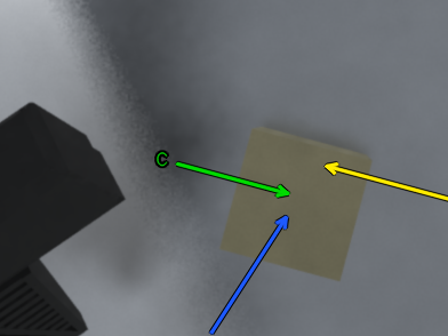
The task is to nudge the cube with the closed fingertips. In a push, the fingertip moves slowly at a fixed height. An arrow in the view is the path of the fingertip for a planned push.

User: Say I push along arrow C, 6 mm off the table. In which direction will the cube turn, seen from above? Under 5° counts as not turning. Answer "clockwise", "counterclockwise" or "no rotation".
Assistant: no rotation
